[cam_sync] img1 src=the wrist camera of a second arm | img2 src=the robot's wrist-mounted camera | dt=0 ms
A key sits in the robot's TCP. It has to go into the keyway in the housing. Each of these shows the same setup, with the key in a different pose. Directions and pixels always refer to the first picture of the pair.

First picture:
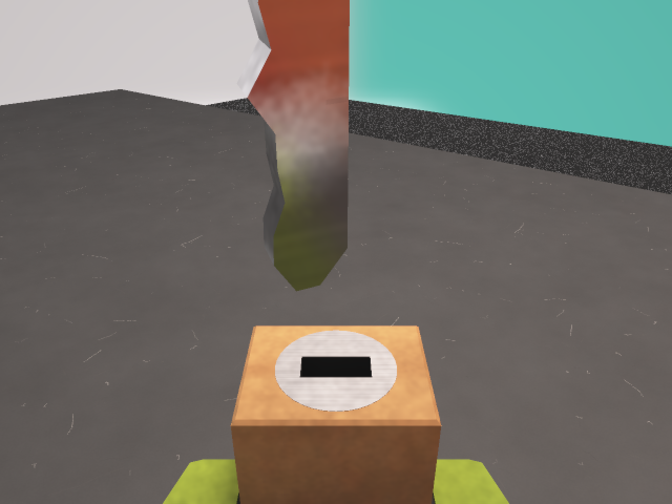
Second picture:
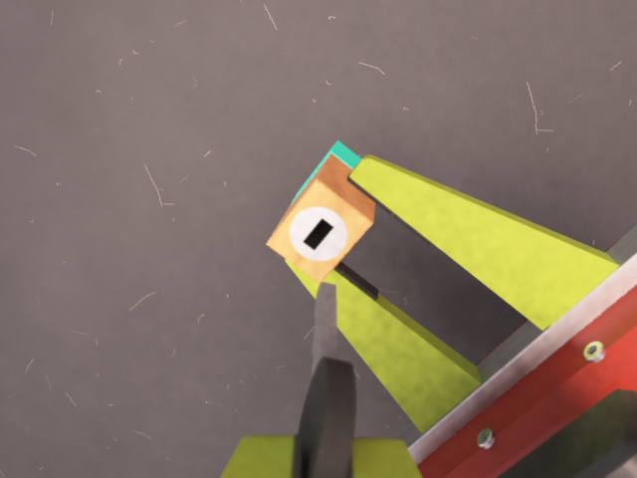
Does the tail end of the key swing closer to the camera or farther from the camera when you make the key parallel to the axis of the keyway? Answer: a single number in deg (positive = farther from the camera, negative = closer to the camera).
8
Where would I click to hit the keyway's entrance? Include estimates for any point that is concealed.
(335, 367)
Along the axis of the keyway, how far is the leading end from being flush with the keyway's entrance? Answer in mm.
14.3 mm

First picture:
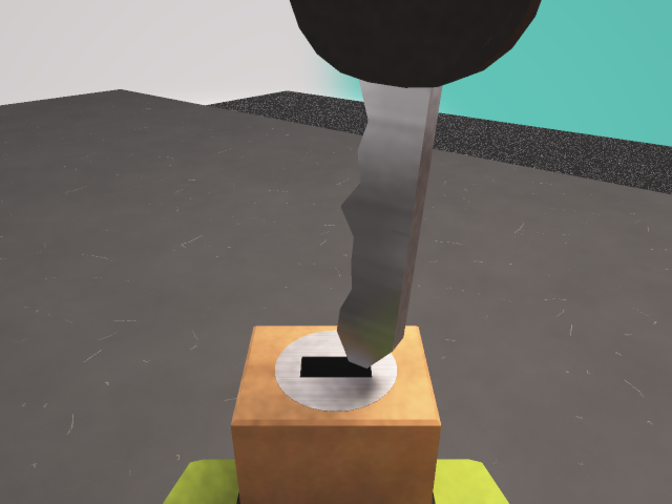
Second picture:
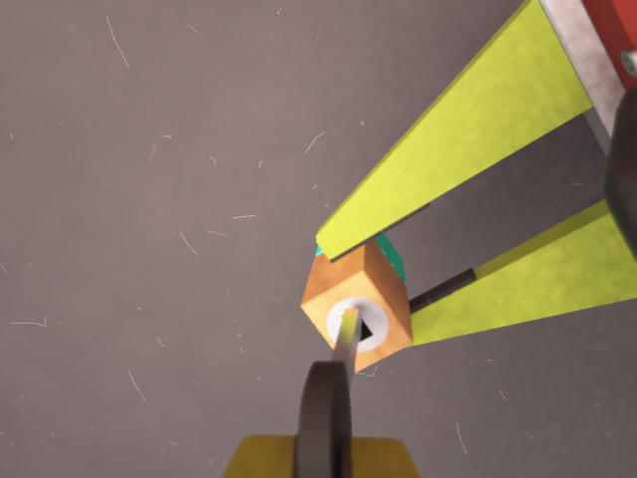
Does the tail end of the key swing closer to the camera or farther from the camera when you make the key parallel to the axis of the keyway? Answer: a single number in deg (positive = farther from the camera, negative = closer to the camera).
-2
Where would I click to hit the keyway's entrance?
(335, 367)
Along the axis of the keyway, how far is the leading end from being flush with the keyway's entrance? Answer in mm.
2.2 mm

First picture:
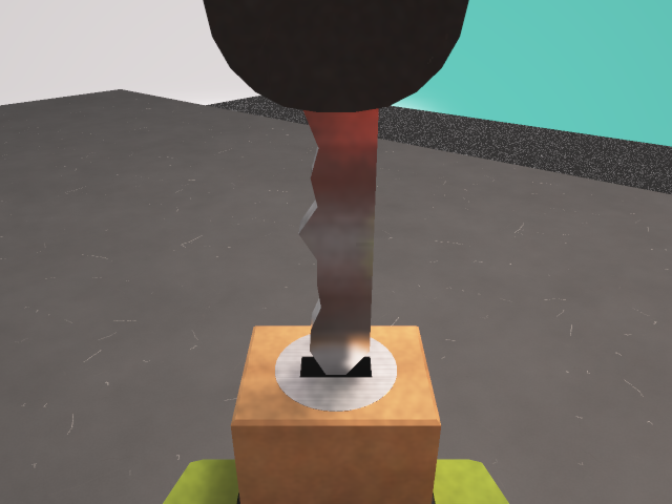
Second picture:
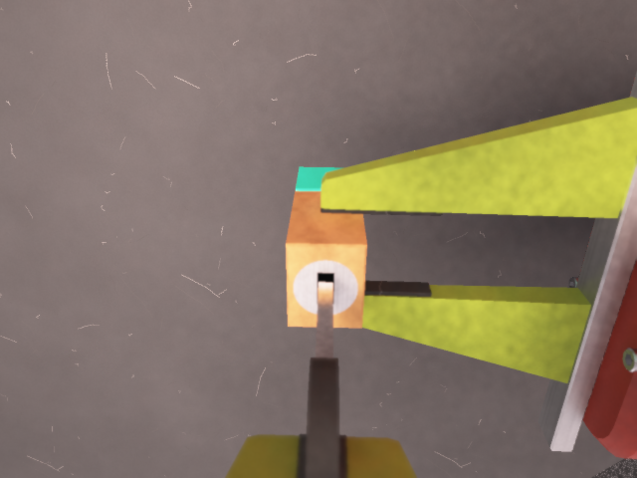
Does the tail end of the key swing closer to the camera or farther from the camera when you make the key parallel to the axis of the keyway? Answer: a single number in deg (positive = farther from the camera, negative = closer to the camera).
0
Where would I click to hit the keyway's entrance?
(335, 367)
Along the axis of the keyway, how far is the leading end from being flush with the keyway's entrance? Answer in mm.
0.1 mm

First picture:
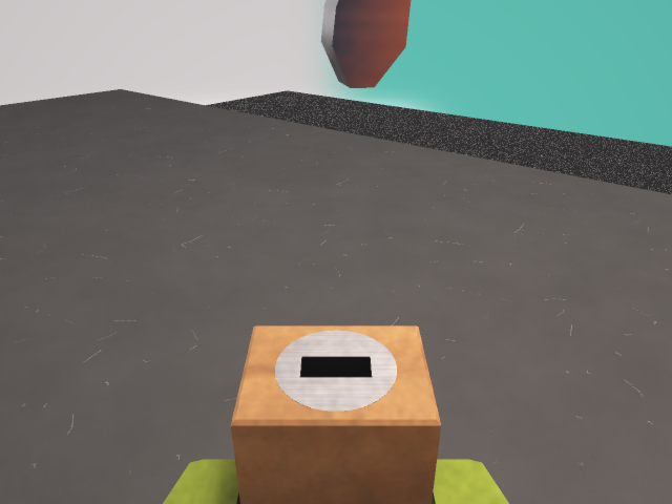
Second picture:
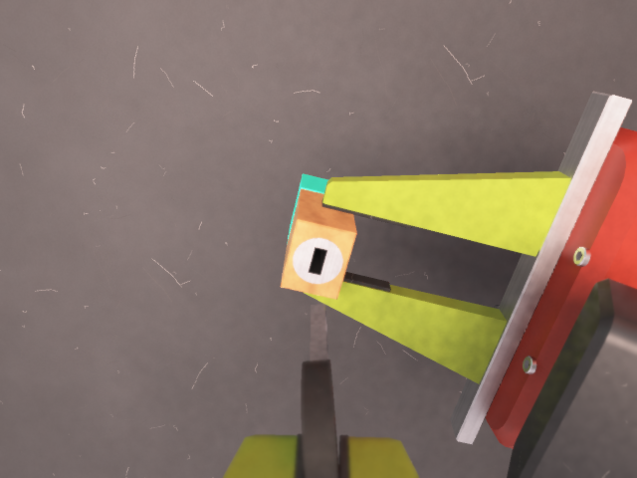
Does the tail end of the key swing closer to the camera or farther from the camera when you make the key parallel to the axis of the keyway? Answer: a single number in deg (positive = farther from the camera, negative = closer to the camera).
0
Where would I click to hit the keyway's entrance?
(335, 367)
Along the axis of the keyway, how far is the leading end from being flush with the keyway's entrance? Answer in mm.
28.4 mm

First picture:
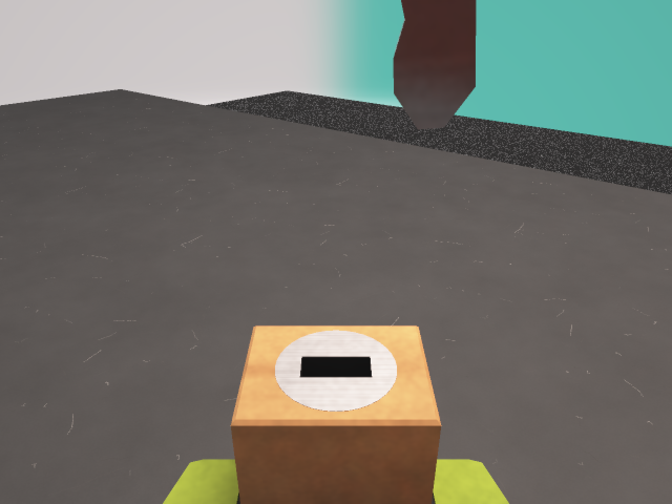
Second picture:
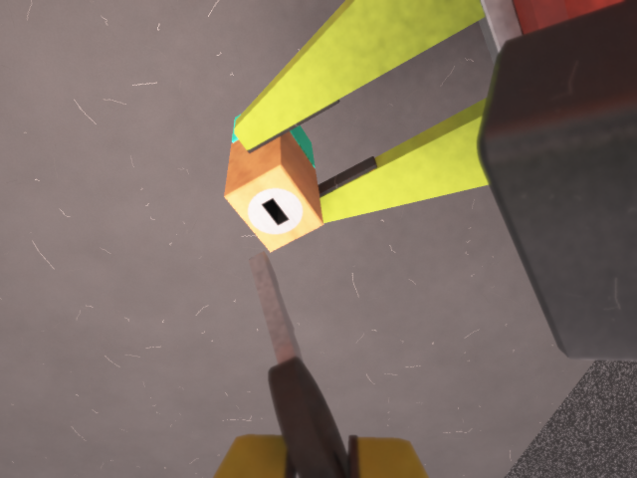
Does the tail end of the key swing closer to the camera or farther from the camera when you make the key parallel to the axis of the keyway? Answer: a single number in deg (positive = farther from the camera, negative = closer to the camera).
10
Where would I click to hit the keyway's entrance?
(335, 367)
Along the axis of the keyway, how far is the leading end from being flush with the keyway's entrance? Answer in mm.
25.8 mm
